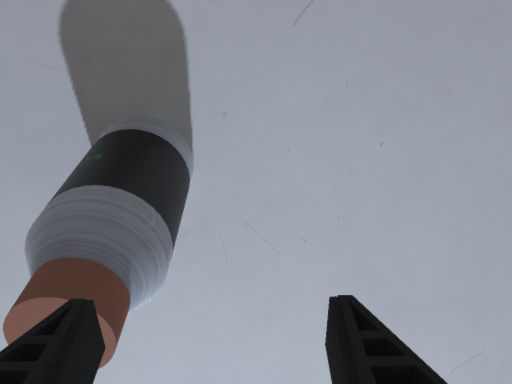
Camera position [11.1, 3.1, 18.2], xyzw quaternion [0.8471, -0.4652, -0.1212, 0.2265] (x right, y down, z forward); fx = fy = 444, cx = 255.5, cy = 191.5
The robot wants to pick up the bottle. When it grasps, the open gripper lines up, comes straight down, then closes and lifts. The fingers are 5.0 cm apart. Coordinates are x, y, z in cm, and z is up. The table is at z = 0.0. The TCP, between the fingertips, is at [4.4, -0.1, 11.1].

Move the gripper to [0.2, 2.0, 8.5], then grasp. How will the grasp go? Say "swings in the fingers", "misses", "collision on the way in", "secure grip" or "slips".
secure grip

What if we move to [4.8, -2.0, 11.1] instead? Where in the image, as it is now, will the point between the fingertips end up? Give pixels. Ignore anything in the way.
[293, 344]

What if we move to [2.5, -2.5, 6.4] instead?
[255, 278]
